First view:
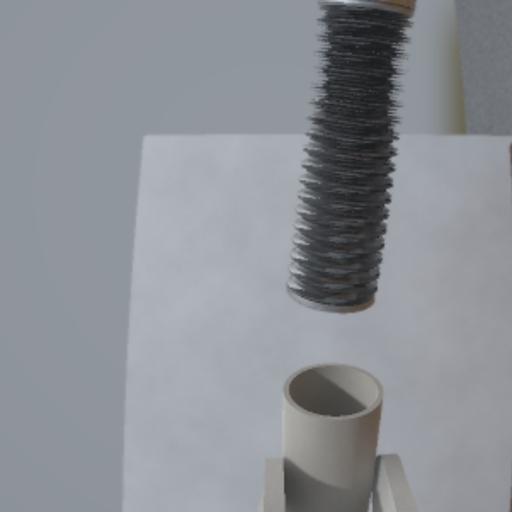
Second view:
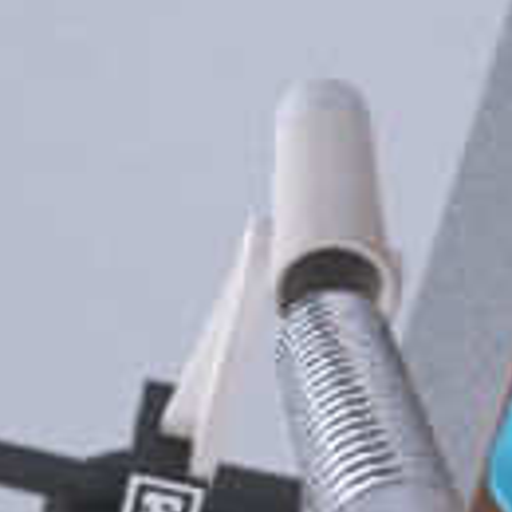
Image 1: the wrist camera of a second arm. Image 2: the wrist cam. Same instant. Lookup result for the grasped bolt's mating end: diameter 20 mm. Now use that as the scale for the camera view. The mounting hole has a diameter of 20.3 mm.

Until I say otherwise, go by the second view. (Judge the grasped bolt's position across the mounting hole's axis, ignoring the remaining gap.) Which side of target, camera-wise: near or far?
Near.
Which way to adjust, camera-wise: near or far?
Far.
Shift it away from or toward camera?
Away
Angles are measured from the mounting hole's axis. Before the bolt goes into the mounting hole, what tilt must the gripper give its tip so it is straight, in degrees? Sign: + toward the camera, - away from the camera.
+2°
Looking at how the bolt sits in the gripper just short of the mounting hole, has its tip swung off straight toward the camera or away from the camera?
Its tip has swung 2° away from the camera.
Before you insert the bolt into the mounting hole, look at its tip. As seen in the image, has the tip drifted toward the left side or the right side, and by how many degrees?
The left side, 7 degrees
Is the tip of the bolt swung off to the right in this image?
No.
